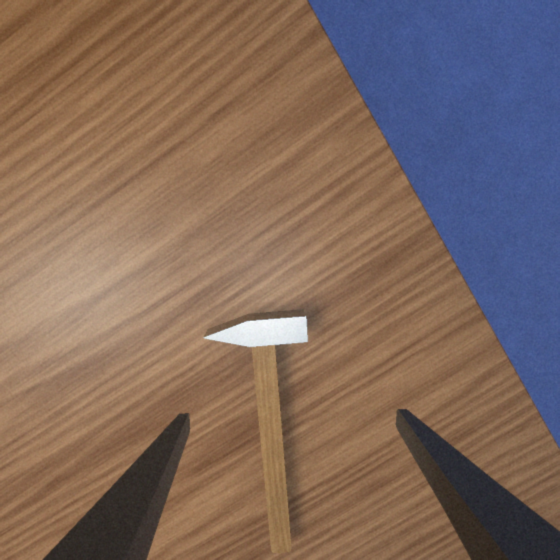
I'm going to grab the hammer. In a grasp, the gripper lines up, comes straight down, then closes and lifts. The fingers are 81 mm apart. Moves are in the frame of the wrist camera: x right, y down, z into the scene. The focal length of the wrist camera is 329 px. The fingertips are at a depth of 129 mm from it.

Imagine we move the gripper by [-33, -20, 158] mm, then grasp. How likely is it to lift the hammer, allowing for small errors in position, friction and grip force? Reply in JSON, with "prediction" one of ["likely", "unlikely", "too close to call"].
{"prediction": "unlikely"}

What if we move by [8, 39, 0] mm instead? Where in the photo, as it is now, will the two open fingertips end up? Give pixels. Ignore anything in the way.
[210, 522] and [416, 515]

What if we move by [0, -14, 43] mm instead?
[212, 358] and [368, 356]

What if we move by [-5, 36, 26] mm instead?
[194, 474] and [366, 470]
